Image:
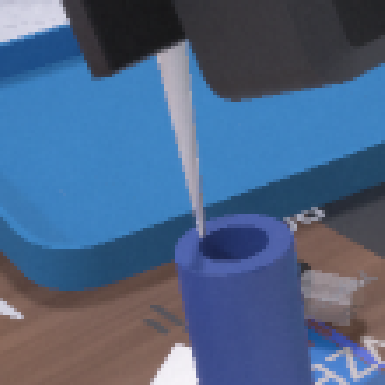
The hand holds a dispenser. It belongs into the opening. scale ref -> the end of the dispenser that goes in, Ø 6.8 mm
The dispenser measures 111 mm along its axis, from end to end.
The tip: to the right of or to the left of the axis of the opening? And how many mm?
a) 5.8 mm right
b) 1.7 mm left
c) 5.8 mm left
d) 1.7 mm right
c
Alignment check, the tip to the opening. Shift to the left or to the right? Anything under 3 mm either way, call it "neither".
Right
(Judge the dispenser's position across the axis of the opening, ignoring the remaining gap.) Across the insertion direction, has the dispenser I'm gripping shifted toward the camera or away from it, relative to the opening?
It has shifted away from the camera.
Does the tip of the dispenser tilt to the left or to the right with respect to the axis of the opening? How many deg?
0°
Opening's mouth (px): (234, 243)
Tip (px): (203, 234)
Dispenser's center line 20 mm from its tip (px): (188, 149)
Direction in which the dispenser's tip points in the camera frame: [0.09, 0.78, 0.61]
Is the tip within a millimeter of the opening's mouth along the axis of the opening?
Yes
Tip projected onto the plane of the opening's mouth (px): (203, 235)
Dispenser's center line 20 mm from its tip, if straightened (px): (187, 144)
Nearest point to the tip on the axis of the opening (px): (234, 242)
